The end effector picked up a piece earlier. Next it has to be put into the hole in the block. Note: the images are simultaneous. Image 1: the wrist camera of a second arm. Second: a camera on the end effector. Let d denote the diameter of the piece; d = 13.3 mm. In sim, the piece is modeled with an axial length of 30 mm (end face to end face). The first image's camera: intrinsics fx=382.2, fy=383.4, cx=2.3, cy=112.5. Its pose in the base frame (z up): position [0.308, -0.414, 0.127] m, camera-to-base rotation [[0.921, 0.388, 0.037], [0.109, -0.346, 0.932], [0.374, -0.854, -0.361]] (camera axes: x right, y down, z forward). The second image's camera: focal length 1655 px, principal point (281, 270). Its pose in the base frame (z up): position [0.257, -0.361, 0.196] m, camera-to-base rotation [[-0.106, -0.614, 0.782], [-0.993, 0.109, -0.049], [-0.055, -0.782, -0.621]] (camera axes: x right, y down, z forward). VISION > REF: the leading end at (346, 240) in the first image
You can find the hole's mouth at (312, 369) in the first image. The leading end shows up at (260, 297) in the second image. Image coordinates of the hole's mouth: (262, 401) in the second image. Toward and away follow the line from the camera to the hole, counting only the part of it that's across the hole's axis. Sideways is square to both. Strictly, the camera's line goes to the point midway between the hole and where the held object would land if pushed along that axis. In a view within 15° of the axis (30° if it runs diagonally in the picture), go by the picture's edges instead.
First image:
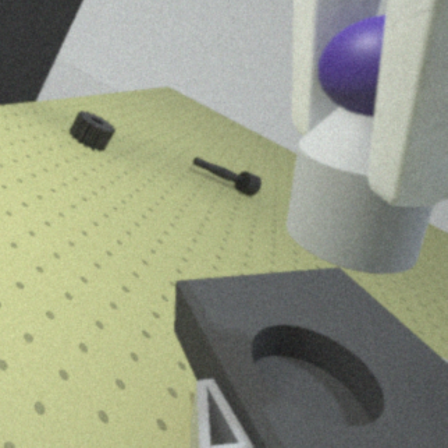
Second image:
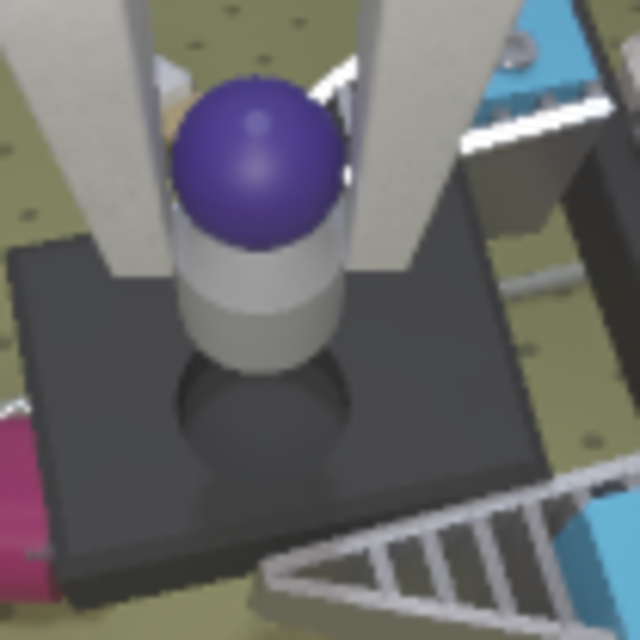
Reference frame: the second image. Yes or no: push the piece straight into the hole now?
Yes. It's lined up and straight, so slide it straight in.
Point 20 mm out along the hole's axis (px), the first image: (333, 268)
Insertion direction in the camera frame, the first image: [0.12, 0.94, 0.33]
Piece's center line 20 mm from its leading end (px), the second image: (258, 191)
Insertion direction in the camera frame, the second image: [0.00, 0.38, 0.92]
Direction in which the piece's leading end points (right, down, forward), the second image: [0.00, 0.39, 0.92]
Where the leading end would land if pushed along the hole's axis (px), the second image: (262, 393)
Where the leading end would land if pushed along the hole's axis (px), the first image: (318, 369)
